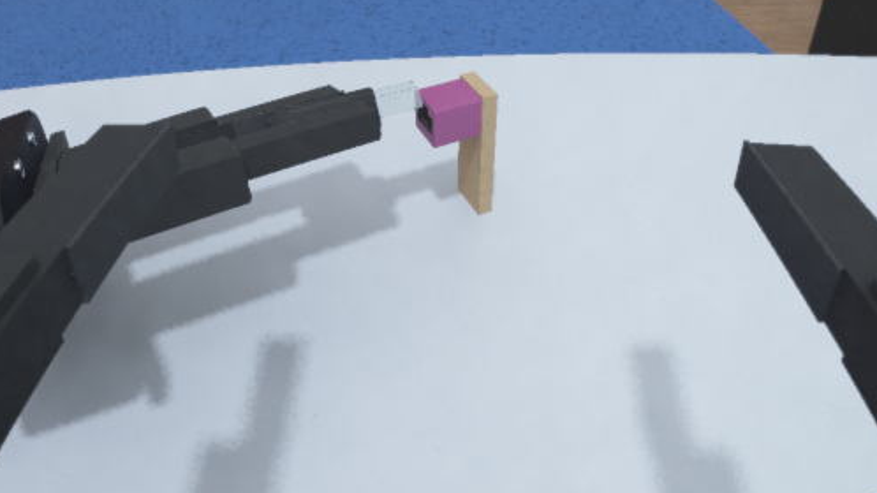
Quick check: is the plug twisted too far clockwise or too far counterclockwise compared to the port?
counterclockwise
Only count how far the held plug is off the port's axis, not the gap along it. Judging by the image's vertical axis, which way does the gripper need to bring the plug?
Down
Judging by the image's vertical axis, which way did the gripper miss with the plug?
Up
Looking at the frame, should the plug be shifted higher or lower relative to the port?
Lower
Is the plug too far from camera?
No
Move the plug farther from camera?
Yes
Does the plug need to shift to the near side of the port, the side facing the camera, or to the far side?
far
